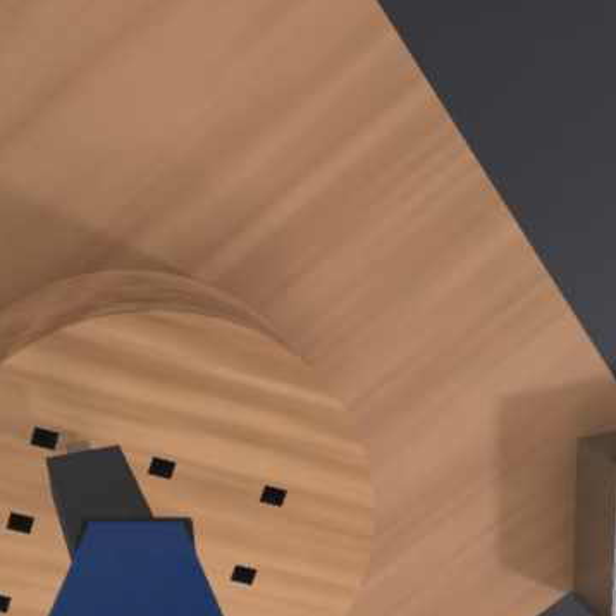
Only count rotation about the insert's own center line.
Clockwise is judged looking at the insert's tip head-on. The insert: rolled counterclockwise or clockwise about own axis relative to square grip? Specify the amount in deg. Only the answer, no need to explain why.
Clockwise, 7.1 deg
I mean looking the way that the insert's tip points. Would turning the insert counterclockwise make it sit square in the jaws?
No
